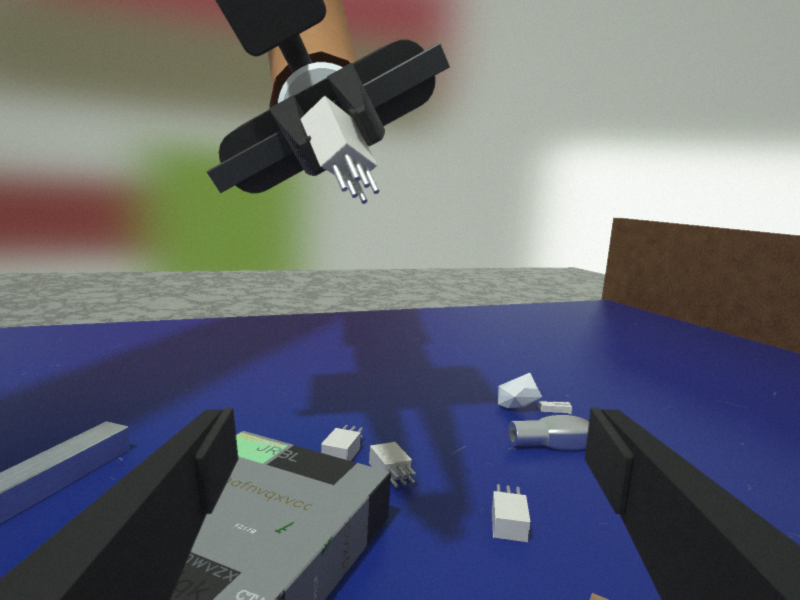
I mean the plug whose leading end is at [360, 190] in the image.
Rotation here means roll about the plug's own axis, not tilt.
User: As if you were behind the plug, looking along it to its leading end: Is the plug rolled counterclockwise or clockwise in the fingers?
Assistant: clockwise

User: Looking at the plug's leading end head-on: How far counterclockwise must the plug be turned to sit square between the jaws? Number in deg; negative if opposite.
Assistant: -20

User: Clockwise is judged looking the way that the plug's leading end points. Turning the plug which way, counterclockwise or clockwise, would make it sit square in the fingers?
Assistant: counterclockwise

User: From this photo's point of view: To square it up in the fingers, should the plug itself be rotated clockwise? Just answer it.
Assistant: yes
